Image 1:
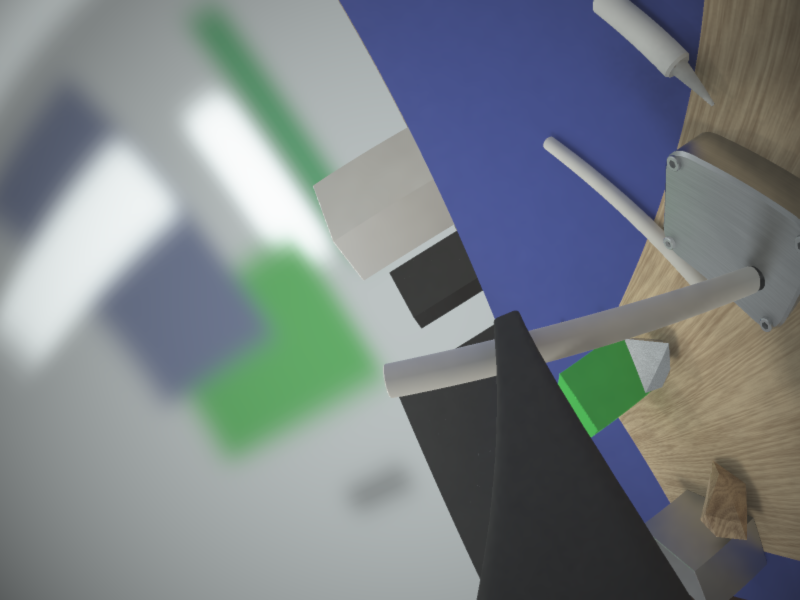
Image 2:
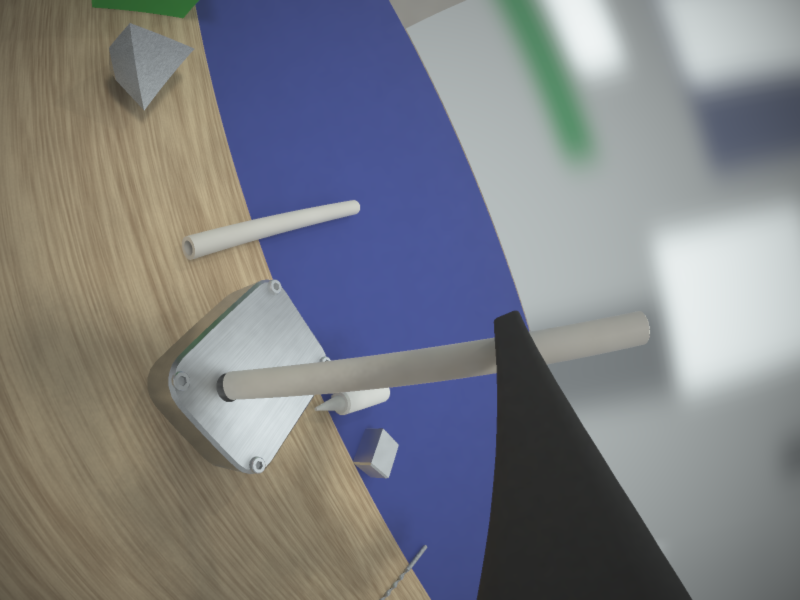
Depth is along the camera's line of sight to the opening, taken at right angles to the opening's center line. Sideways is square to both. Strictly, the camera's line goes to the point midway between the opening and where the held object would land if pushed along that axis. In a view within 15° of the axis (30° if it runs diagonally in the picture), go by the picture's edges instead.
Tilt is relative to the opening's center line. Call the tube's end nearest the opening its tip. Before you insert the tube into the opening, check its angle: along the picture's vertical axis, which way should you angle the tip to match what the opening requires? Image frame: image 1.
Up
